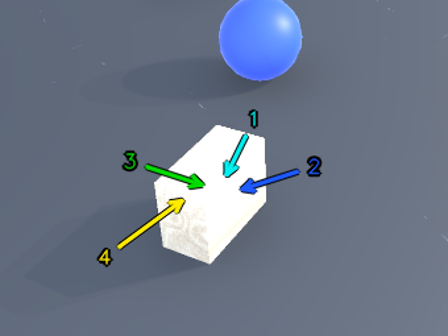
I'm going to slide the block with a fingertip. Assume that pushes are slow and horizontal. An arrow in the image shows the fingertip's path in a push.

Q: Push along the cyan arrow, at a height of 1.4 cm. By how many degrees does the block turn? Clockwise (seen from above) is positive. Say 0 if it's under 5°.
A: 0
